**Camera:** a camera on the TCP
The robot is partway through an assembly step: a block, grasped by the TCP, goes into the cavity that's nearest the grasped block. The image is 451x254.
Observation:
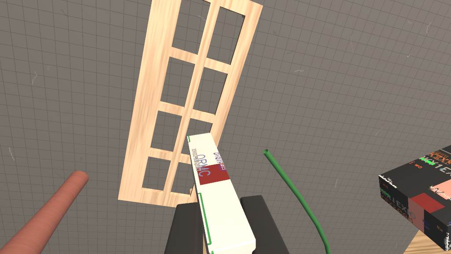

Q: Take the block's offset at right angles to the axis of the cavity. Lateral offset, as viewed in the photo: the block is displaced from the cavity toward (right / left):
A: Right
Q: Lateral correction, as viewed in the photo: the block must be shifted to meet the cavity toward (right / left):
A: Left
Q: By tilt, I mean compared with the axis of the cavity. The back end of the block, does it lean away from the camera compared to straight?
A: Yes
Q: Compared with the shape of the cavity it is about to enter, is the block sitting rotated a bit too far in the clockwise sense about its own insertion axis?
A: No
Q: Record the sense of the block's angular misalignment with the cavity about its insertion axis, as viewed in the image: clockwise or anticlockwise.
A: anticlockwise
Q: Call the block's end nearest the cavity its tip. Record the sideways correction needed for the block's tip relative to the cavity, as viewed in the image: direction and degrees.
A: Right, 5.2°
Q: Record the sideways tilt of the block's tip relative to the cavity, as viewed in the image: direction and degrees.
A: Left, 5.2°
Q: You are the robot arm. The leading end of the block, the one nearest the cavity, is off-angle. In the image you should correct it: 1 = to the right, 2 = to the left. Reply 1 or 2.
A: 1
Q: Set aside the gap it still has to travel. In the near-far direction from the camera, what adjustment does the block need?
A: Move it nearer the camera.
